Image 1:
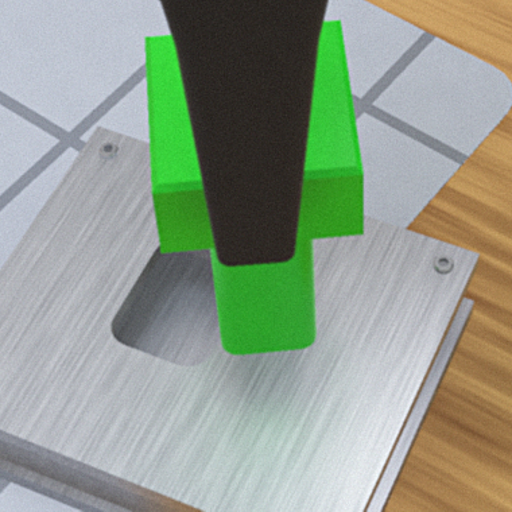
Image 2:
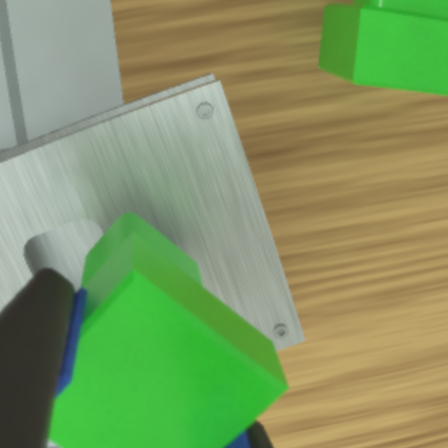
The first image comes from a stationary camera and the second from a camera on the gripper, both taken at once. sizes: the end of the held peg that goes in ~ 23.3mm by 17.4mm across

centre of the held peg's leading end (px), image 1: [265, 298]
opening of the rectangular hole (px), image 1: [182, 301]
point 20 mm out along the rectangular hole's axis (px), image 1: [175, 238]
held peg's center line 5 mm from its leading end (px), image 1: [263, 283]
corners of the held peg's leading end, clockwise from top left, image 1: [214, 251], [305, 242], [318, 347], [222, 356]
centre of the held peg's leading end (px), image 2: [142, 265]
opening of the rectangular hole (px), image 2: [76, 275]
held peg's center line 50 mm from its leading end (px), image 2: [145, 381]
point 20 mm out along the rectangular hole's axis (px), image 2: [68, 309]
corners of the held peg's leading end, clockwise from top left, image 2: [127, 207], [205, 268], [156, 320], [79, 262]
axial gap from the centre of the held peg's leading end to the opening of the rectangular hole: 10.3 mm
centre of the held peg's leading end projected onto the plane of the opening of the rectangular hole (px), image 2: [142, 250]
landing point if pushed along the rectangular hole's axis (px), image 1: [266, 329]

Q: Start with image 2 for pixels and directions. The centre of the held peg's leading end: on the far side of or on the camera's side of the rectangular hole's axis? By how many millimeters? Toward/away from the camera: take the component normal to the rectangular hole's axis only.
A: camera's side, 8.6 mm

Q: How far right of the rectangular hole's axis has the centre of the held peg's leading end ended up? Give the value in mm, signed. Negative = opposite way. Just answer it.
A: 15.3

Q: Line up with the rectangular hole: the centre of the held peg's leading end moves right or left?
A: left

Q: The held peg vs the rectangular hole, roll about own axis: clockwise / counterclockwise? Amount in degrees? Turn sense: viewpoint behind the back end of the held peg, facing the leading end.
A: counterclockwise, 29°

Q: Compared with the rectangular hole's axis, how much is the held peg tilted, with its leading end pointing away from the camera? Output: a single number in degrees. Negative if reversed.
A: -2

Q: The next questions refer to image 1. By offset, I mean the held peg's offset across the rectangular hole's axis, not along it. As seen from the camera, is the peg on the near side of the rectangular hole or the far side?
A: near

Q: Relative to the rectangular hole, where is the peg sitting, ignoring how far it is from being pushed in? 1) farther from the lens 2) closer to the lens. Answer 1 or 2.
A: 2

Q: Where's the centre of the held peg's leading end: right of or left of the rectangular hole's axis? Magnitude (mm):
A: right, 15.5 mm

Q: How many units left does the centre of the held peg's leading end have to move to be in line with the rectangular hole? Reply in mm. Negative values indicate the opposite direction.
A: 15.5
